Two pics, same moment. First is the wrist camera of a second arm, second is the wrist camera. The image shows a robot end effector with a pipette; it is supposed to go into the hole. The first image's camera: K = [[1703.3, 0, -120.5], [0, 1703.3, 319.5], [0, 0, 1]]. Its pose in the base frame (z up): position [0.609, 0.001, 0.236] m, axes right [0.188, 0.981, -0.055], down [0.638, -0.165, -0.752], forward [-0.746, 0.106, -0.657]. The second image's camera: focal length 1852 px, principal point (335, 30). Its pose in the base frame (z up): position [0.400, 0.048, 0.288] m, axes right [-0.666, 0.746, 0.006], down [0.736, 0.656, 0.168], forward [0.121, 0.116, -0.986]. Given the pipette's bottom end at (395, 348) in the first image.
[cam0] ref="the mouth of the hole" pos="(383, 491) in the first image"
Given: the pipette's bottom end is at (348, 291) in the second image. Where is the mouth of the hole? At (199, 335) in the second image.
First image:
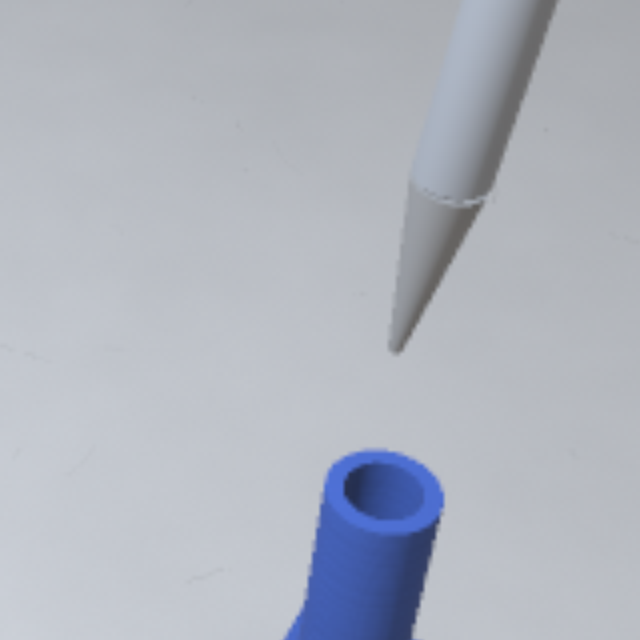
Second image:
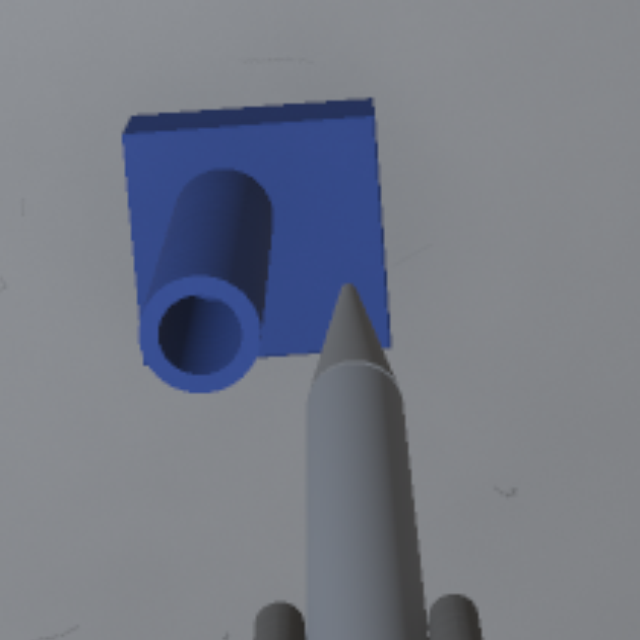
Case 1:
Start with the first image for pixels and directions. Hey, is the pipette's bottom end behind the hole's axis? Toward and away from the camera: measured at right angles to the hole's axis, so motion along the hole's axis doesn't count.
yes
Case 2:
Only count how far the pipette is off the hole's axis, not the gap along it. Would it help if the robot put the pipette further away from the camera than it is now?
No
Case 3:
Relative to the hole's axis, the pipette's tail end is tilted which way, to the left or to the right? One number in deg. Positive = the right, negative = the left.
+5.1
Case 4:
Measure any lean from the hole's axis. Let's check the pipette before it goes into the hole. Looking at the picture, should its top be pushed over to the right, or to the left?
Left
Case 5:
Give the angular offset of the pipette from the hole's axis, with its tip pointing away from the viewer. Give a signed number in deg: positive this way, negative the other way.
+1.1
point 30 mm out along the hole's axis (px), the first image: (418, 321)
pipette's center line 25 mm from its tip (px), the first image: (440, 210)
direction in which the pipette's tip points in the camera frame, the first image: [-0.02, 0.72, 0.69]
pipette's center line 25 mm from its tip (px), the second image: (353, 383)
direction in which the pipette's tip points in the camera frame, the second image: [-0.01, -0.26, 0.97]
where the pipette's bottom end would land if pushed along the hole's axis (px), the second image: (348, 272)
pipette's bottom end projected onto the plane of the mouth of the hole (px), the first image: (387, 388)
